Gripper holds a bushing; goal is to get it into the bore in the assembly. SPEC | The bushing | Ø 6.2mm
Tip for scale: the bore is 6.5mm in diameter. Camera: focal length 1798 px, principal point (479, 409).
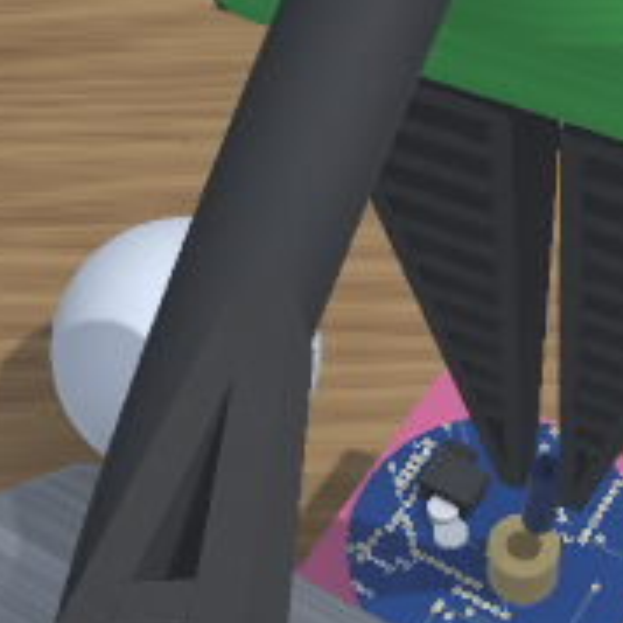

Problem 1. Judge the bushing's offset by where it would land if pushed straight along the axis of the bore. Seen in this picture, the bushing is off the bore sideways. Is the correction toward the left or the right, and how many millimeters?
Toward the left, 2.3 mm

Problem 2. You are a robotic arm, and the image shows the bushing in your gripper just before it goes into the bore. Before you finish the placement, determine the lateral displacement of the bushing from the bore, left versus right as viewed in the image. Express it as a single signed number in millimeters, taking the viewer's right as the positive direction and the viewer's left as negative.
+2.3 mm
